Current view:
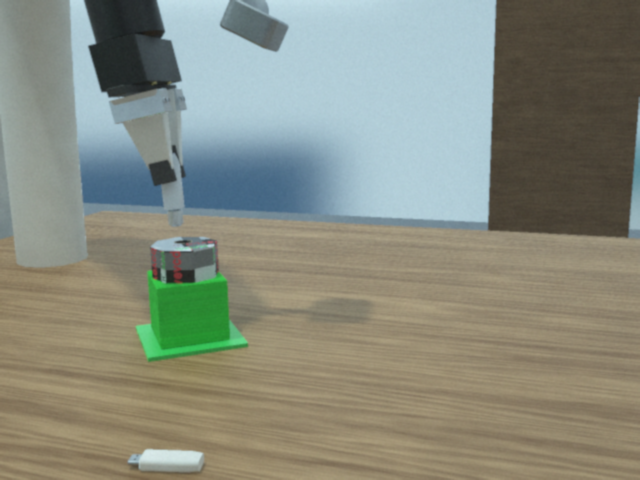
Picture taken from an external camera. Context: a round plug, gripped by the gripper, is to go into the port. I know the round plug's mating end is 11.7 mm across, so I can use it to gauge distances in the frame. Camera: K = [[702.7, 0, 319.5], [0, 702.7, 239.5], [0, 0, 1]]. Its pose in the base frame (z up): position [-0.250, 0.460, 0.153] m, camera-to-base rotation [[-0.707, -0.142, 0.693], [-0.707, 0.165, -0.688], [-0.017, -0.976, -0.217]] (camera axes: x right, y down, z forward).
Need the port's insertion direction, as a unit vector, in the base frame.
[0.00, 0.00, -1.00]
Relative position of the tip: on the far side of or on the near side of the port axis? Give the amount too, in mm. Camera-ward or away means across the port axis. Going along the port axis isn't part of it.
Can't tell exactly from this view: probably between 4 mm to the near side and 11 mm to the far side. A closer look or another angle would help.
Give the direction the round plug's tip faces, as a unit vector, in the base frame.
[-0.04, -0.03, -1.00]
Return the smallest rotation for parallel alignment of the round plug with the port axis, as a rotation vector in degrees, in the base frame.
[2, -2, 0]
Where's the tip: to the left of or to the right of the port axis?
Left
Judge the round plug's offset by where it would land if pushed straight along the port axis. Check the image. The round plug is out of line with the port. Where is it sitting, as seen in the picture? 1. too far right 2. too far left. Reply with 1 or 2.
2
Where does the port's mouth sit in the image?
(183, 241)
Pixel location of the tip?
(176, 225)
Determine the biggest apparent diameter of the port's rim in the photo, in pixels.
16
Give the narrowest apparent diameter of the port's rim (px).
3
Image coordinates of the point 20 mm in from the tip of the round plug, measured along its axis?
(173, 200)
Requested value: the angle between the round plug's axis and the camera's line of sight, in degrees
80
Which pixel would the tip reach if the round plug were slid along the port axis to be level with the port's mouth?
(177, 240)
